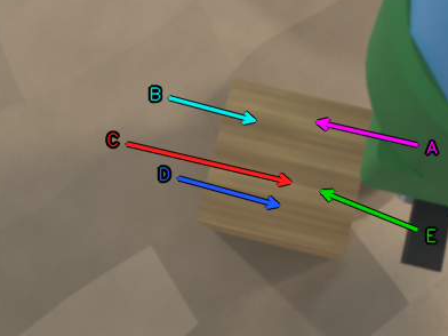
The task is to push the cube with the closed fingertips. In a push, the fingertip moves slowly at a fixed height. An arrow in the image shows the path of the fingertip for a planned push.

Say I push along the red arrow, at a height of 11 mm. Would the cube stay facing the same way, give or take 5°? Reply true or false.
true
